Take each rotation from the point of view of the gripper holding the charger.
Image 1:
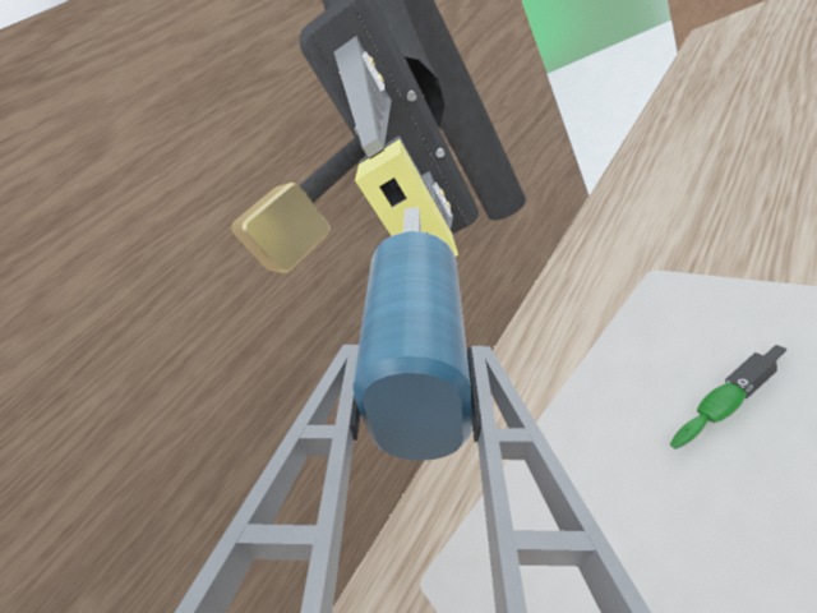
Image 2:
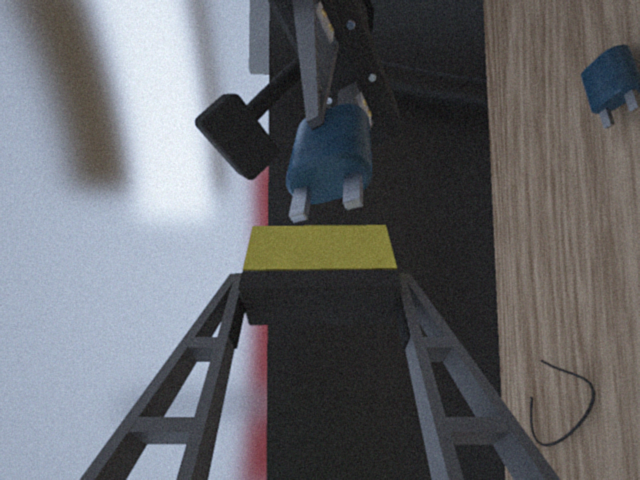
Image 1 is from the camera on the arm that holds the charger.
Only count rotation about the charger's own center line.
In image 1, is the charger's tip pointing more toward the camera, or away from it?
Away

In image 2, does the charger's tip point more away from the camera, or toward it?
Toward

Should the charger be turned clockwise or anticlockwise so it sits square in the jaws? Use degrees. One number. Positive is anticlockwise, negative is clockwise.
-7
